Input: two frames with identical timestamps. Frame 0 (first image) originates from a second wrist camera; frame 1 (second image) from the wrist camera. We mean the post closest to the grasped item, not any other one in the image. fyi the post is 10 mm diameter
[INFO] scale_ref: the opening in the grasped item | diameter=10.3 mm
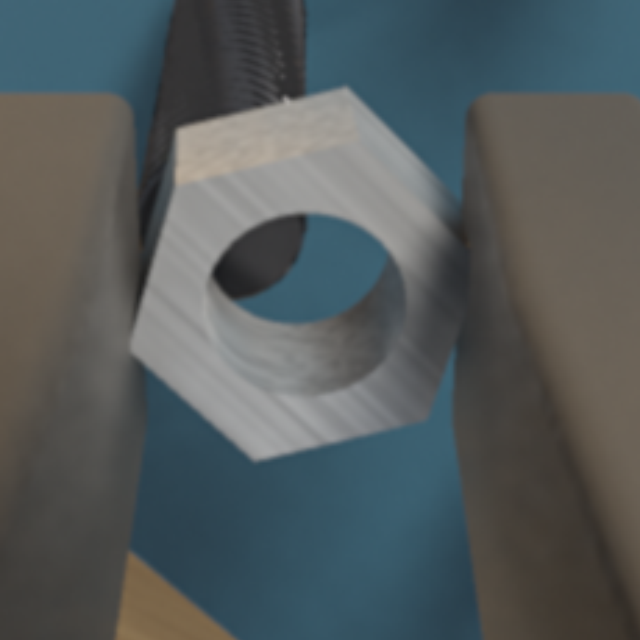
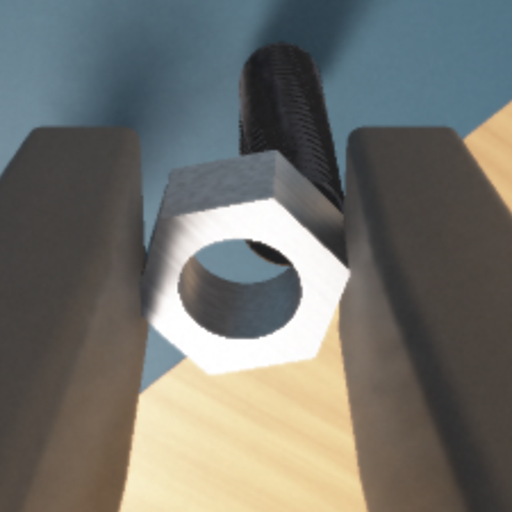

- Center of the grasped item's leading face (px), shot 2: (245, 235)
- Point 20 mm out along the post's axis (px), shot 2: (304, 347)
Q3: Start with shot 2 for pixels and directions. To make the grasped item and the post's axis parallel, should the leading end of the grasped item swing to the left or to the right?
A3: Left
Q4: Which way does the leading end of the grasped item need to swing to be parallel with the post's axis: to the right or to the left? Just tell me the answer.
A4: Left
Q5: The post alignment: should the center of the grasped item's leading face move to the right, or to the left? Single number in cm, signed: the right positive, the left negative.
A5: 0.43
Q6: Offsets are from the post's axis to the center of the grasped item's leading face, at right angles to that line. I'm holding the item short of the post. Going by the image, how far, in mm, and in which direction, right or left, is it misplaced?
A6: 4.3 mm, left
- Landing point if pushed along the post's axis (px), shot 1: (296, 224)
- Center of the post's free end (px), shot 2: (292, 222)
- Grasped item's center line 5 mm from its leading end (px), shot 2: (242, 266)
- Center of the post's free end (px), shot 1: (219, 229)
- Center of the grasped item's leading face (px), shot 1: (296, 240)
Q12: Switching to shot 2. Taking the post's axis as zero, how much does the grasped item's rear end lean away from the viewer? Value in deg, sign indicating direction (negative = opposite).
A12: 4
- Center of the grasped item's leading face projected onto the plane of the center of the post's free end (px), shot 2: (245, 225)
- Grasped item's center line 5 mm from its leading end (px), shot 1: (301, 277)
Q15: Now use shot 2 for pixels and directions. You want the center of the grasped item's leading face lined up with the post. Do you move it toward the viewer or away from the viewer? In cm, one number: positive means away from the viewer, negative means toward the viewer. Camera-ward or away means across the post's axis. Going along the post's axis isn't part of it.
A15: -0.01
